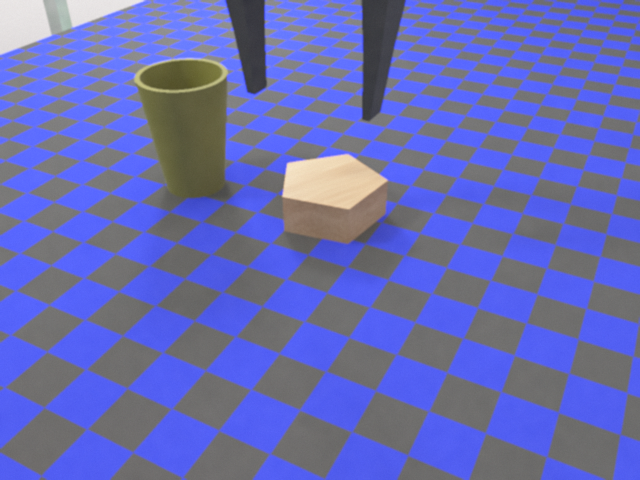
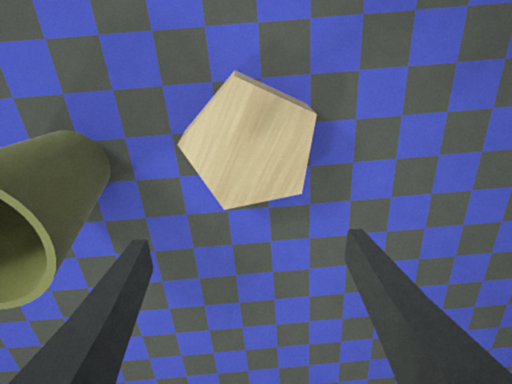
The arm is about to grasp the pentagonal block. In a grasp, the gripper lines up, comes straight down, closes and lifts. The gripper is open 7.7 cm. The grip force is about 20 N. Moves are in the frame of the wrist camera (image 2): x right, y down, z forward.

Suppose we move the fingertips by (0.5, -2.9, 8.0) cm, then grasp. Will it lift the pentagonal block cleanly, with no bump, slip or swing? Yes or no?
Yes
